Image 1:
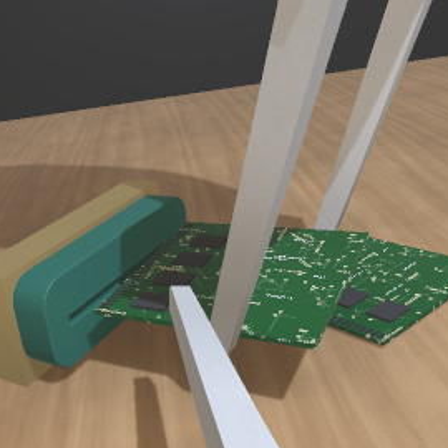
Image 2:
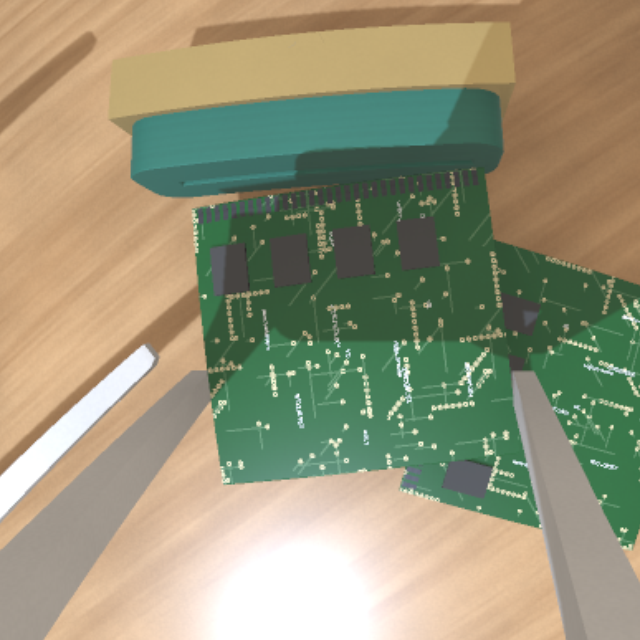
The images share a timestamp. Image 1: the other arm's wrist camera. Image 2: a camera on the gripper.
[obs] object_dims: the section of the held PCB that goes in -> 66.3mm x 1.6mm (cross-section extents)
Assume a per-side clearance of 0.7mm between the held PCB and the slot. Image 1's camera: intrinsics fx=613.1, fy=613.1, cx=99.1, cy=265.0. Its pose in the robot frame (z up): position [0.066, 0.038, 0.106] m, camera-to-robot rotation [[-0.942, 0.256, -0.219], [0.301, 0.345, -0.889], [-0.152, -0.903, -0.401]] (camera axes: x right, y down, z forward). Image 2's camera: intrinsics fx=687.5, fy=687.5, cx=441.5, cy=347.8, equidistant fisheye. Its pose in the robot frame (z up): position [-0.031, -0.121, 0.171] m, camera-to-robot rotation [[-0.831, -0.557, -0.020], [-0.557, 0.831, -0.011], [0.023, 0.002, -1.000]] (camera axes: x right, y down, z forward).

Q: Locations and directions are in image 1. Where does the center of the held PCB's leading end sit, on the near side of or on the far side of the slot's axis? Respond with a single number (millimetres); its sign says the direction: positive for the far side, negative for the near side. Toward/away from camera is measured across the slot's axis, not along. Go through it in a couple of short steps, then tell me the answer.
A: Image 1: leading end at [146, 262], slot at [131, 272]
Image 2: leading end at [334, 186], slot at [323, 170]
Let g be the gap along the axis, d the offset away from image 1's camera, and s the offset downward in image 1
s ≈ -4.1 mm
In image 1 it looks 4.4 mm out along the axis: 0.84 g + 0.54 d + 0.01 s = 4.4
In image 2 it looks 2.3 mm across the axis (right is positive): 0.93 d - 0.36 s = 2.3
Solving: g = 4.7 mm, d = 0.9 mm
=> 0.9

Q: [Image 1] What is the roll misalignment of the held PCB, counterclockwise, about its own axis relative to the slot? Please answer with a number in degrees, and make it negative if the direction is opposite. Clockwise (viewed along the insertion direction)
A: 1

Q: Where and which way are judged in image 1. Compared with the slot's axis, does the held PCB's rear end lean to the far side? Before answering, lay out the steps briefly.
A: If it were straight, the held PCB would be seen about 59° from end-on
It's seen about 62° from end-on
Its rear end leans 62 - 59 = 3° to the far side, so its leading end points to the near side
=> yes
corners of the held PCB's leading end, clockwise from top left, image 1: [96, 307], [185, 223], [185, 227], [97, 312]
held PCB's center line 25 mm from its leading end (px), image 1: [217, 269]
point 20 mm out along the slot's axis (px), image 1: [184, 280]
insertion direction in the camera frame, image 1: [-0.81, -0.12, 0.58]
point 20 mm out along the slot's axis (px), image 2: [326, 257]
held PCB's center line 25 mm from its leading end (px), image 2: [346, 297]
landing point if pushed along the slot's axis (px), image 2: [333, 166]
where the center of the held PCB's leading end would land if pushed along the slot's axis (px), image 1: [134, 261]
